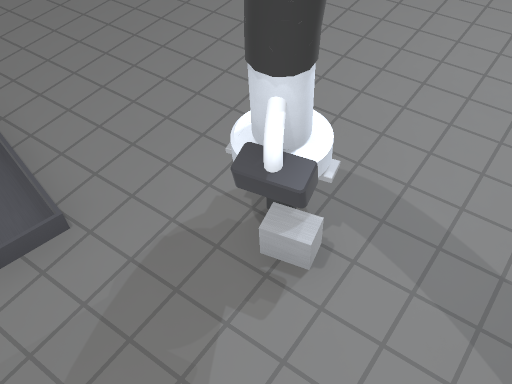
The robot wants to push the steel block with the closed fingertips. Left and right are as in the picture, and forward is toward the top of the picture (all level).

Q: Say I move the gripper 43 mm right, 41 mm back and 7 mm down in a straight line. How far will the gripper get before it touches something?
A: About 19 mm
